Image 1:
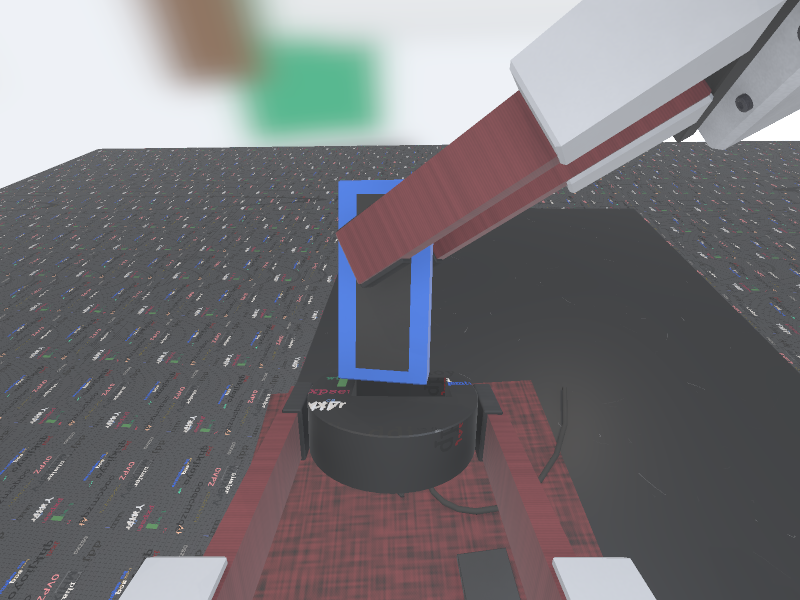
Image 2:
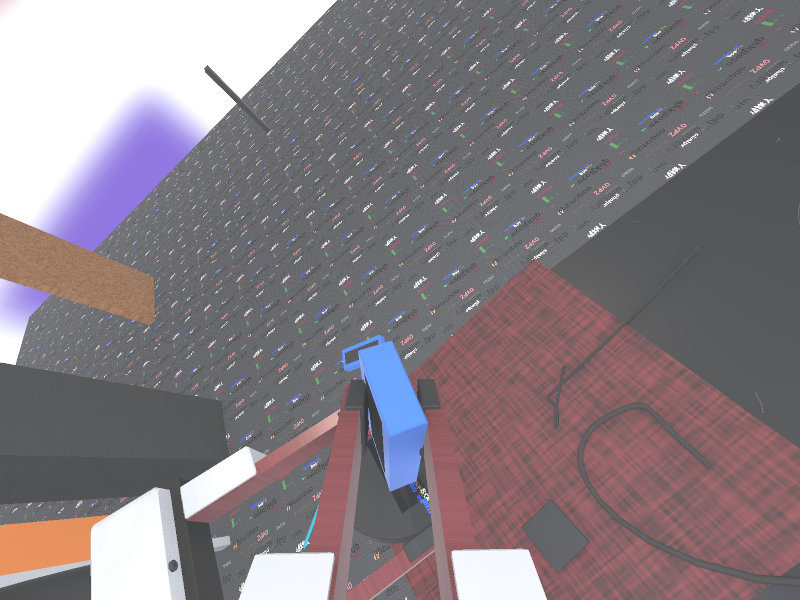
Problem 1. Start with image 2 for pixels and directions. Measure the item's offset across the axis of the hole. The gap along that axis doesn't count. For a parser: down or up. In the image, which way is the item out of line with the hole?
up

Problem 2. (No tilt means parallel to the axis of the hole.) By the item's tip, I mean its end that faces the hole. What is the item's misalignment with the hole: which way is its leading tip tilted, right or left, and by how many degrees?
Left, 3.6 degrees

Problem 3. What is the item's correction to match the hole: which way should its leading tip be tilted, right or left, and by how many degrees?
Right, 3.6 degrees

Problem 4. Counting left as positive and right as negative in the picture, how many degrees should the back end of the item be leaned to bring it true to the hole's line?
3.6°

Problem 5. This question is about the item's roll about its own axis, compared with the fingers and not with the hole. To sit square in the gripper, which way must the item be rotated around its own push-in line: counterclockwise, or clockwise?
It must be rotated clockwise, by 19.9 degrees.

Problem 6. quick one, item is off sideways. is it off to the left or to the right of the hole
to the left

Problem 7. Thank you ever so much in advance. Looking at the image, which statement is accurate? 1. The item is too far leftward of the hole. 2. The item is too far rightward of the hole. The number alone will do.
1

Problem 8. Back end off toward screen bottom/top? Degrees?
Toward screen top, 1.8°

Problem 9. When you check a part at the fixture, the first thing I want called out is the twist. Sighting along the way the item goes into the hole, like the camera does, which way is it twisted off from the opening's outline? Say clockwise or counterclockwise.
clockwise

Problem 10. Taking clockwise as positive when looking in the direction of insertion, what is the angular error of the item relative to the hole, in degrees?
10.0°

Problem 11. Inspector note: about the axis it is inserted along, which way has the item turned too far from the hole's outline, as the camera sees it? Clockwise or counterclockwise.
clockwise
